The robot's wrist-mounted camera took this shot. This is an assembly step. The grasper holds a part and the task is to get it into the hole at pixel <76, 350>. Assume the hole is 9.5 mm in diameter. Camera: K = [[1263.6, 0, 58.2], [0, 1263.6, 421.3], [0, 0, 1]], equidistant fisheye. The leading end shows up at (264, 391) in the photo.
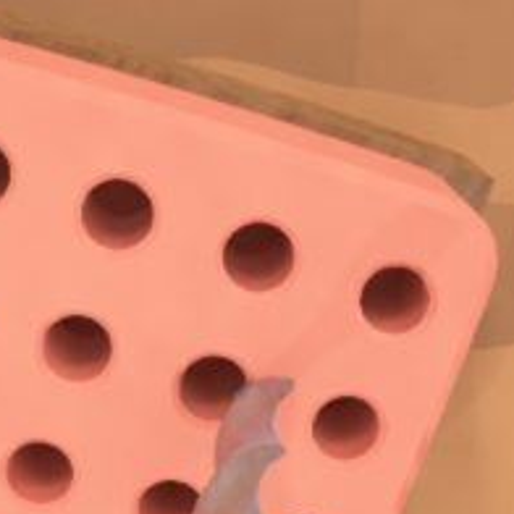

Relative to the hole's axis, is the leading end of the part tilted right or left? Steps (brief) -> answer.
Leading end at (264, 391)
30 mm back along its center line: (241, 486)
If it were straight, that would be at (282, 487)
The difference has a component of 40.5 px left
At about 8.92 px/mm, that's 40.5 / 8.92 = 4.5 mm
Its back end leans asin(4.5 / 30) = 9° that way, so its leading end points right
Final answer: Right

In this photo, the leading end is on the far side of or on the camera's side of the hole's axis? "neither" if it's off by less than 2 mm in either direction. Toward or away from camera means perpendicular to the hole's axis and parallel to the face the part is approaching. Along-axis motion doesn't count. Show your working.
Leading end at (264, 391), hole at (76, 350)
Gap along the axis ≈ 0.8 mm
Pushed straight in, it lands at (264, 389)
Its miss has a component of 38.7 px away from the camera
Scale that way ≈ 7.07 px/mm
Offset = 38.7 / 7.07 = 5.5 mm
Final answer: Far side

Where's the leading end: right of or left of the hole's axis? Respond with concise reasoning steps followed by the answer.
Leading end at (264, 391), hole at (76, 350)
Gap along the axis ≈ 0.8 mm
Pushed straight in, it lands at (264, 389)
Its miss has a component of 187.9 px right
Scale that way ≈ 7.51 px/mm
Offset = 187.9 / 7.51 = 25.0 mm
Final answer: Right
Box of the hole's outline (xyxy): [41, 317, 111, 384]
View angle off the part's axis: 21°
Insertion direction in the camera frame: [0.08, -0.38, 0.92]
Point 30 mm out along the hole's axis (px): (57, 439)
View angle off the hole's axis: 19°
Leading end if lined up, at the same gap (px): (76, 352)
